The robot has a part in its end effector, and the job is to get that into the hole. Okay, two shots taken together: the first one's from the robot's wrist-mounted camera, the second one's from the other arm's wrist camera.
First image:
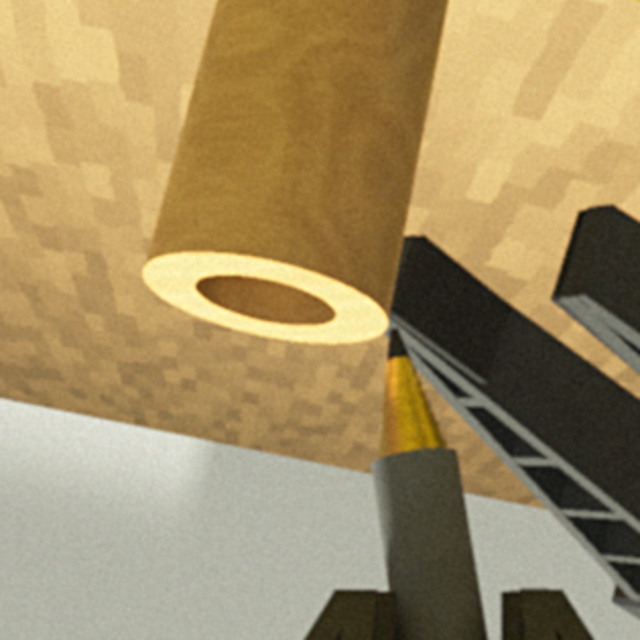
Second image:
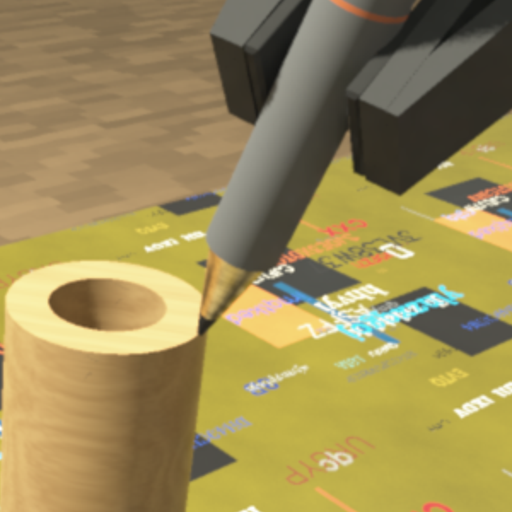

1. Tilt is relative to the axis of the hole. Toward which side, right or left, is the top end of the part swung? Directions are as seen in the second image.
right

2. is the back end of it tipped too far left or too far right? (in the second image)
right

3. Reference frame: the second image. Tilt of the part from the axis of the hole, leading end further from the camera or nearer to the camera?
Further

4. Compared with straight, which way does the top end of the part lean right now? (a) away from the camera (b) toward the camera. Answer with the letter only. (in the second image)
b

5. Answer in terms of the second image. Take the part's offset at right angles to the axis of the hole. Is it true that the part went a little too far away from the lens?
No

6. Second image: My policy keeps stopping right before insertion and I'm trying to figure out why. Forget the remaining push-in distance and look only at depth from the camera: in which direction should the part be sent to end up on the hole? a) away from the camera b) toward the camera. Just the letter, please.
a

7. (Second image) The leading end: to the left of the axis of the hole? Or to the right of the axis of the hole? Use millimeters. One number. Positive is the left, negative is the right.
-12.8

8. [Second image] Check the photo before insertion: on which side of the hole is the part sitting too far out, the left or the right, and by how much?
The right, 12.8 mm
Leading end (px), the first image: (393, 329)
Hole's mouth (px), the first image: (265, 301)
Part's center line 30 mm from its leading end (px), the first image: (435, 599)
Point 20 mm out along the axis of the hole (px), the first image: (226, 471)
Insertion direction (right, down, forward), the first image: [0.17, -0.92, 0.35]
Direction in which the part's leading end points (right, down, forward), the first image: [-0.16, -0.93, 0.34]
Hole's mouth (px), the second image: (107, 303)
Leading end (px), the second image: (200, 333)
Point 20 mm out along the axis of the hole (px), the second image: (117, 168)
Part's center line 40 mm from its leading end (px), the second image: (328, 71)
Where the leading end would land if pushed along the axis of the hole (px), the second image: (199, 340)
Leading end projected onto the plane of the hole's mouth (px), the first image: (395, 320)

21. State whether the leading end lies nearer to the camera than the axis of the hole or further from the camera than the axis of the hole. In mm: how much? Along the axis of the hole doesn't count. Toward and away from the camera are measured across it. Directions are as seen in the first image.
Nearer, 3.0 mm

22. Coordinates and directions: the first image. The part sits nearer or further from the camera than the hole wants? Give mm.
Nearer, 3.0 mm.
